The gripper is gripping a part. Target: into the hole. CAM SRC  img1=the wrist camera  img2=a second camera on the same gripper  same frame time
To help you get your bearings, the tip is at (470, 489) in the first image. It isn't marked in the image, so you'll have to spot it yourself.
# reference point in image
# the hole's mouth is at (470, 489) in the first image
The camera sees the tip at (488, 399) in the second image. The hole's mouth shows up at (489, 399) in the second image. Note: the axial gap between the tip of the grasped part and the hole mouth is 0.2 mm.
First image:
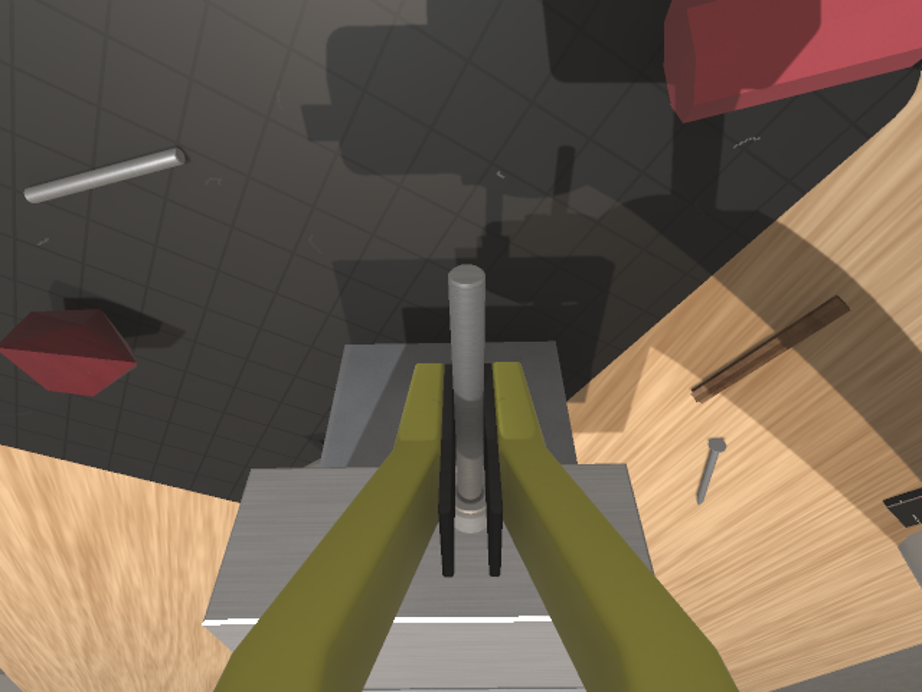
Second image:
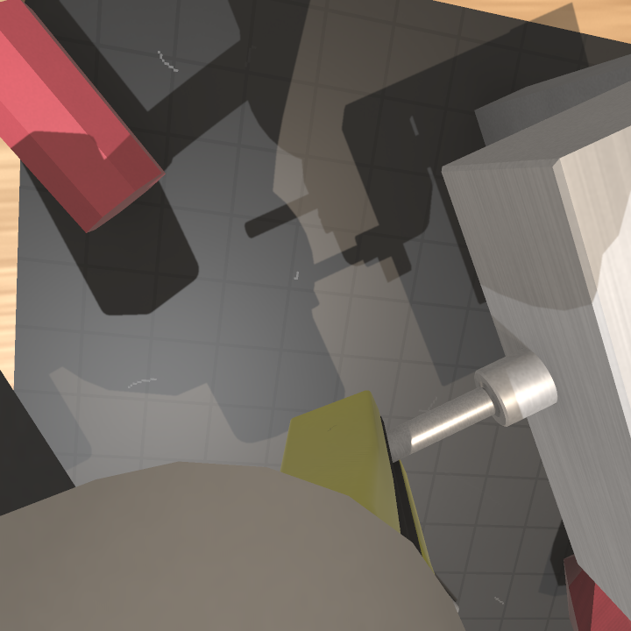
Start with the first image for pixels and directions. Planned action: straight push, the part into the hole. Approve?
Yes. It's lined up and straight, so guide it straight in.
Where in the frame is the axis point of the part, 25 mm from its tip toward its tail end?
(469, 422)
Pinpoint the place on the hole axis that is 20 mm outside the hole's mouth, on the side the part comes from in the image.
(469, 438)
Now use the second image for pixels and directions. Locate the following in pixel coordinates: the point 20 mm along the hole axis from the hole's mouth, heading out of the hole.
(389, 447)
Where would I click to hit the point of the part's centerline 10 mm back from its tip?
(438, 423)
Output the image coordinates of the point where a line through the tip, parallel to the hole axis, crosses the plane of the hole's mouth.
(489, 399)
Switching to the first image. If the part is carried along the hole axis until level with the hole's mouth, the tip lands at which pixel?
(470, 489)
